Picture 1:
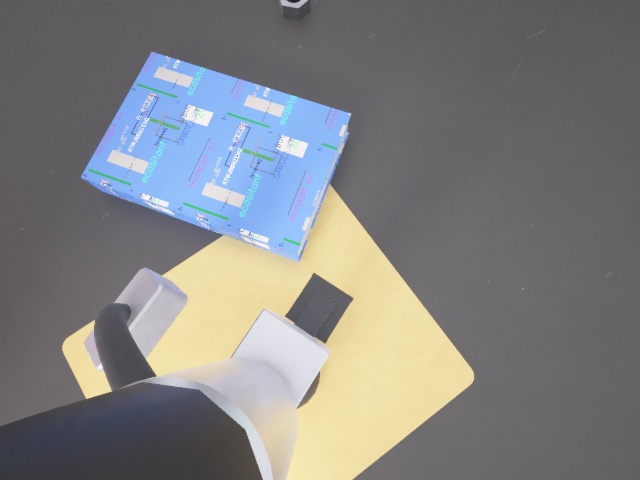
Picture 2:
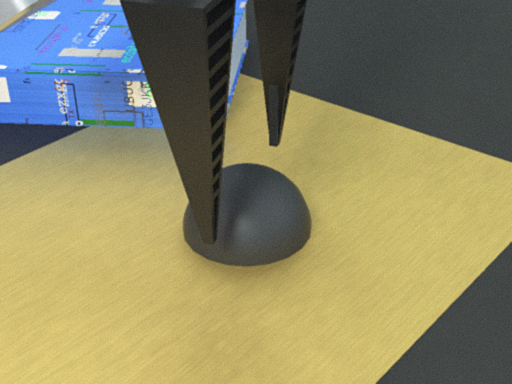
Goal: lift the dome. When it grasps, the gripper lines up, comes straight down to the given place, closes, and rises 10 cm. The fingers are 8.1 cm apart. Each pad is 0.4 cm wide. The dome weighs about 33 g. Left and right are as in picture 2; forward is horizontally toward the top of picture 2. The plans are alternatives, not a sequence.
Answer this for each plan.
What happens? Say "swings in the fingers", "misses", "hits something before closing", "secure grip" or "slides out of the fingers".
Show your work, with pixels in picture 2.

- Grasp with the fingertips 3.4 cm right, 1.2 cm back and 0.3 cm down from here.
Open fingertips: (297, 258) and (343, 162)
Their height above the table: 1.8 cm
Way in: clear.
Between the pads: nothing. They close 1.0 cm to the side of it.
Answer: misses

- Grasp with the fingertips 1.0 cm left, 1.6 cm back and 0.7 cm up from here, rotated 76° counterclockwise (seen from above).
Open fingertips: (148, 168) and (304, 220)
Their height above the table: 2.8 cm
Way in: clear.
Between the pads: nothing. They close 0.3 cm short of it.
Answer: misses
